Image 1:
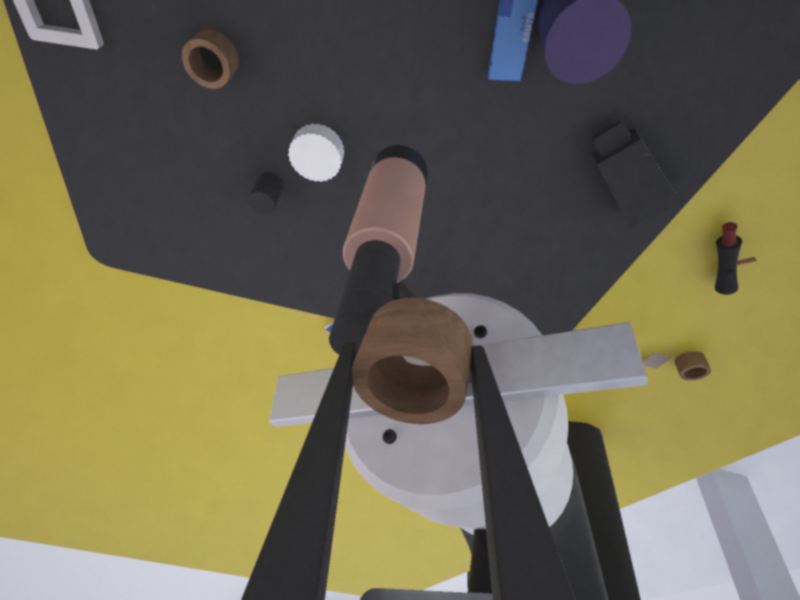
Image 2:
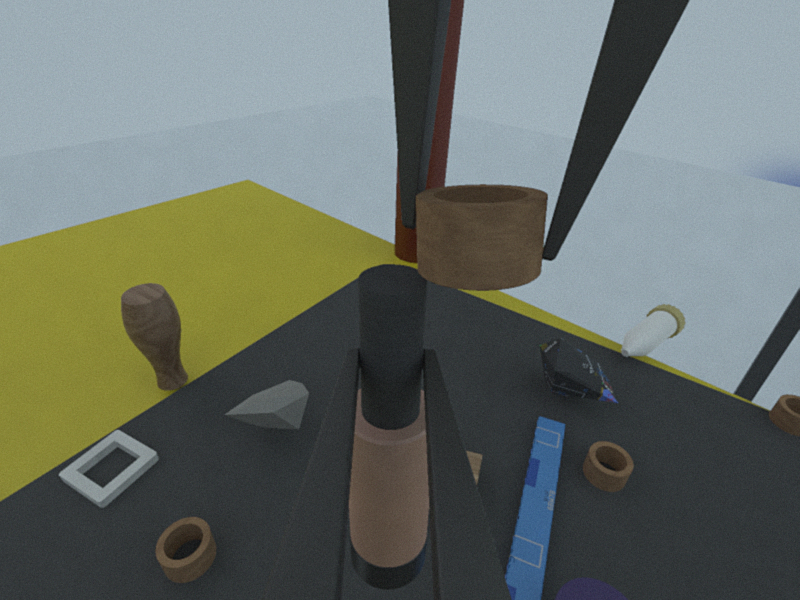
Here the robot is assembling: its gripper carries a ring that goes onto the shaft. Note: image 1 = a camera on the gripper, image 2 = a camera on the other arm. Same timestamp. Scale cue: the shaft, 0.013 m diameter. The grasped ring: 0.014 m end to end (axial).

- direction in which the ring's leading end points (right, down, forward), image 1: [0.21, -0.60, 0.77]
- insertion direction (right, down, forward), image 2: [-0.02, 0.87, 0.49]
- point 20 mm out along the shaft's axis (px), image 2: (394, 170)
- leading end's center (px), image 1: (419, 338)
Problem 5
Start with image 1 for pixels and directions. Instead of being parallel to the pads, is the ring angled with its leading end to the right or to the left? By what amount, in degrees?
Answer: 10.0 degrees right
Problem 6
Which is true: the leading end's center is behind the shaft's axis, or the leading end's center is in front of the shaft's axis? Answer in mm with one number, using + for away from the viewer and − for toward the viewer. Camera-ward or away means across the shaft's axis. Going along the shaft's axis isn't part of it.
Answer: -8.0
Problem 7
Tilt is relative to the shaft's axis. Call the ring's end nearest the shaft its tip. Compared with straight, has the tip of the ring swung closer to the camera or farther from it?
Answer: farther
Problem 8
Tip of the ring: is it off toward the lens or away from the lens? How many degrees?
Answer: Away from the lens, 4.0°
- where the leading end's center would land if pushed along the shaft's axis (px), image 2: (476, 279)
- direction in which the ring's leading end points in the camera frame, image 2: [0.04, 0.92, 0.39]
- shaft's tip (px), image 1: (356, 343)
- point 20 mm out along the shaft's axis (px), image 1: (337, 418)
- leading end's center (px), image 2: (478, 269)
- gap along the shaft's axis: 2.1 mm
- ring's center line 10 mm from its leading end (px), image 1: (411, 372)
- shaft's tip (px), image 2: (392, 278)
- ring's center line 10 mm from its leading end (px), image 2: (479, 215)
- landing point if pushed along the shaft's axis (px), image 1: (420, 331)
